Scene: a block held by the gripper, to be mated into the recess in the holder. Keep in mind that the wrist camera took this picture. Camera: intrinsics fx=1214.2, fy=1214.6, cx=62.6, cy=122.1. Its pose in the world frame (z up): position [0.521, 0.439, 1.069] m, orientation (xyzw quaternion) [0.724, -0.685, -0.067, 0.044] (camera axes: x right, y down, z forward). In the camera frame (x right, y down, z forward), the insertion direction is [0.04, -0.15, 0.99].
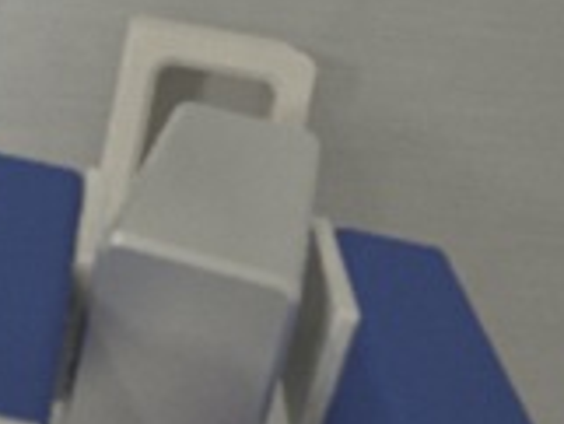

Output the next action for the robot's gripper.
Swing the block's back end 11 degrees right and 7 degrees up in the image, pivoting on its tip. Then slide it straight in.
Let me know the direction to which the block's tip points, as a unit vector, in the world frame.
[0.13, -0.19, -0.97]
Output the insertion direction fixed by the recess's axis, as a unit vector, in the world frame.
[0.00, 0.00, -1.00]
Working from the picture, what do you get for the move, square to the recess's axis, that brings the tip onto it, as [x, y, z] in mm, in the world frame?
[-0.1, 0.0, 0.0]
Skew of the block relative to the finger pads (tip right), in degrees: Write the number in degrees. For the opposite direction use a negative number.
10
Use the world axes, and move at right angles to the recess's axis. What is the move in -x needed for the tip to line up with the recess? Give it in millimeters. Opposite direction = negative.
0.1
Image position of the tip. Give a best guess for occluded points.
(227, 206)
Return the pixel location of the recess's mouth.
(203, 153)
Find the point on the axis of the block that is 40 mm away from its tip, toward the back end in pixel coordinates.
(180, 350)
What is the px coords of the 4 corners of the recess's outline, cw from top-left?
(159, 62), (281, 85), (246, 243), (128, 221)
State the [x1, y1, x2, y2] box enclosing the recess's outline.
[128, 62, 281, 243]
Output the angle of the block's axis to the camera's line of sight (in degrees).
20 degrees
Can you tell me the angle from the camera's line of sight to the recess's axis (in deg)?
11 degrees
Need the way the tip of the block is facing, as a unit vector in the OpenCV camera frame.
[0.23, -0.27, 0.94]
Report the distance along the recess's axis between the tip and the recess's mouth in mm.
Can't tell exactly from nearly end-on: about 33 to 53 mm. A side view would settle it.
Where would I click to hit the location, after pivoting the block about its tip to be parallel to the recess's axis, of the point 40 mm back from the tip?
(269, 305)
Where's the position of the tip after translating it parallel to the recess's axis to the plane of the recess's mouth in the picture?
(203, 153)
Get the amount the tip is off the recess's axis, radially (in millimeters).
0.1 mm
